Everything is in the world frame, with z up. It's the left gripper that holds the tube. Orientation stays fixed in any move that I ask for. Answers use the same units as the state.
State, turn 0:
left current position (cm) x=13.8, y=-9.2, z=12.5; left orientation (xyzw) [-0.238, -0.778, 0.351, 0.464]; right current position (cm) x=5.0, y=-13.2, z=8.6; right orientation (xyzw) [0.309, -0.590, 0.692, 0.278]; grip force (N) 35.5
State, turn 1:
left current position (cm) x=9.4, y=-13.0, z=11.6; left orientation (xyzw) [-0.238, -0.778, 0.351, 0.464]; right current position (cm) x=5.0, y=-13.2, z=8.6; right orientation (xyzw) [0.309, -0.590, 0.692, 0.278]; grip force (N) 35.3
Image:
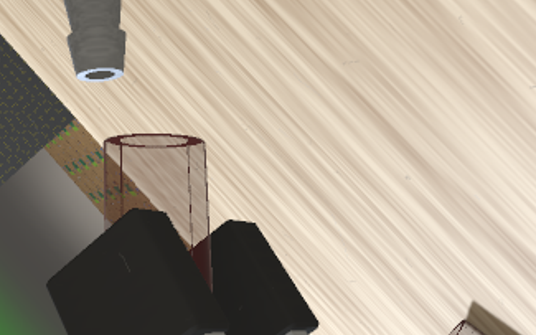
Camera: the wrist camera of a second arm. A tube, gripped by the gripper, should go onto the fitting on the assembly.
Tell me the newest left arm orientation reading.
[-0.238, -0.778, 0.351, 0.464]
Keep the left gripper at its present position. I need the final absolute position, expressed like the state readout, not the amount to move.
x=9.4, y=-13.0, z=11.6
